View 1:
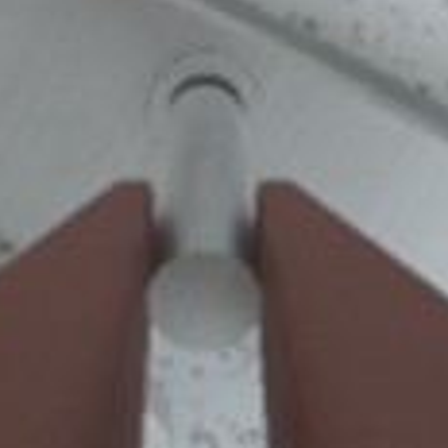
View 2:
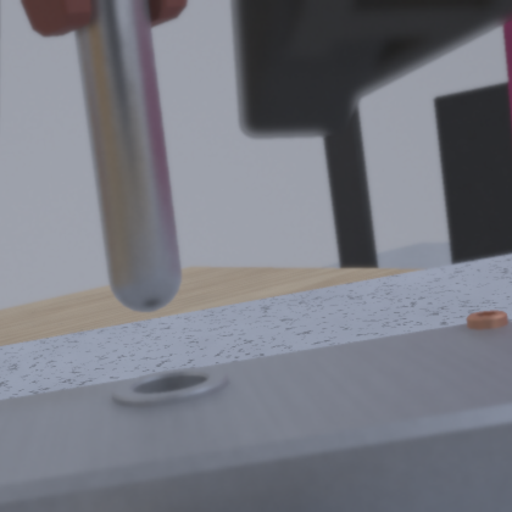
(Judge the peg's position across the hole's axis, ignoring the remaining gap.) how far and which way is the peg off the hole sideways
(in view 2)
1.2 mm left
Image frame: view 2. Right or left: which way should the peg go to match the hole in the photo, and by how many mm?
Right, 1.2 mm
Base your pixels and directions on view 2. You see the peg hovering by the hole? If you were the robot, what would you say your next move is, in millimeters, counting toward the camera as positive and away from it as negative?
+2.6 mm
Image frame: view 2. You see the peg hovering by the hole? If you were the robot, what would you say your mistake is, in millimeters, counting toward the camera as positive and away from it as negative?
-2.6 mm
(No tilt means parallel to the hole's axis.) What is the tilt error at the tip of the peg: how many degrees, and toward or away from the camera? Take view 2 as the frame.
2° away from the camera
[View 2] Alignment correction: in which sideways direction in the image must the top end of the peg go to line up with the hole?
Left
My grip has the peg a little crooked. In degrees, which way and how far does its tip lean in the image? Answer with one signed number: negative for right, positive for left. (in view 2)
2°
